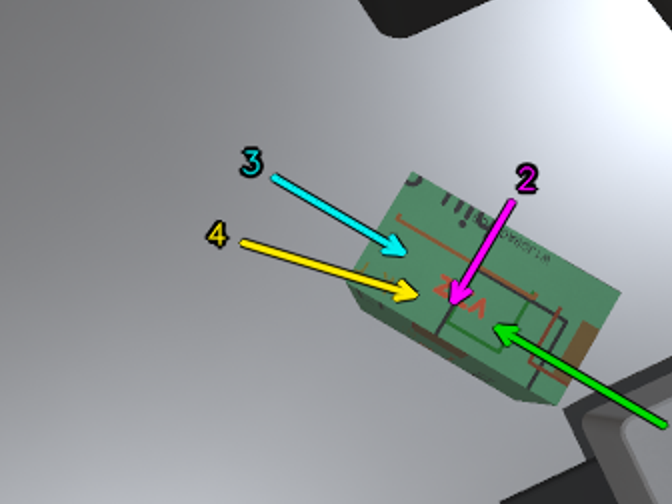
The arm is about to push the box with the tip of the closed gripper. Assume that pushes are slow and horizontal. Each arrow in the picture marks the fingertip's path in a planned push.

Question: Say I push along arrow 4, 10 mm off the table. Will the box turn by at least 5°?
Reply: No
